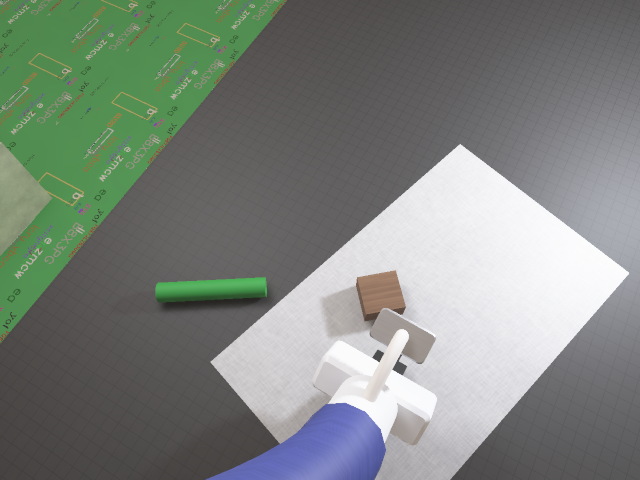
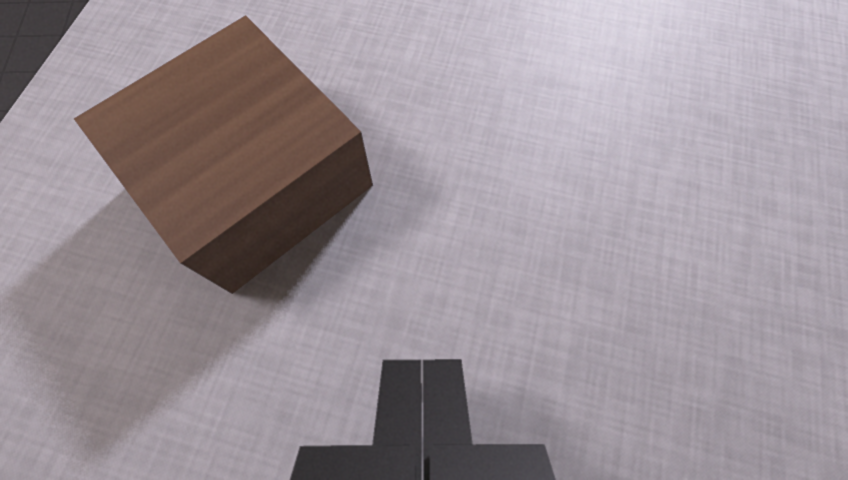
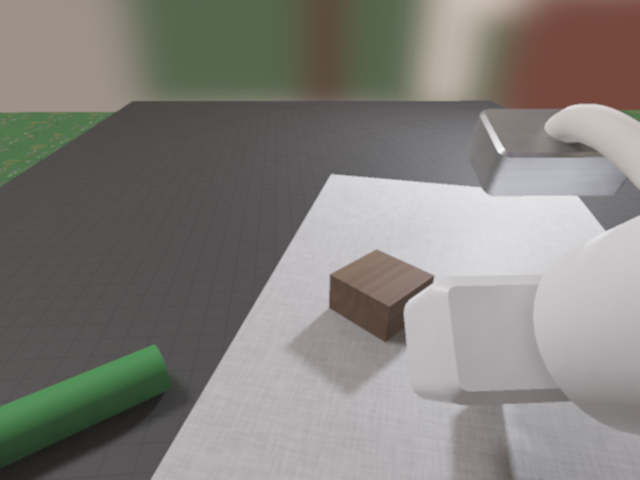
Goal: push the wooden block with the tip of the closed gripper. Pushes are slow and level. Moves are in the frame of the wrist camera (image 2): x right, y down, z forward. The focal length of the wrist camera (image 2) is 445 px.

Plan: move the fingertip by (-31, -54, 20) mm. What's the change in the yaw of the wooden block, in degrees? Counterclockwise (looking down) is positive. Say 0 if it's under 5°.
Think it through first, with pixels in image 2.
The push goes from (422, 399) to (306, 171).
In image 2, it goes mostly up.
The center of mass is at (238, 155). Projected to the push's height, it's at (235, 151).
The push's line passes right of the center of mass.
Pushing up, right of the center of mass, turns it counterclockwise.
Answer: 17
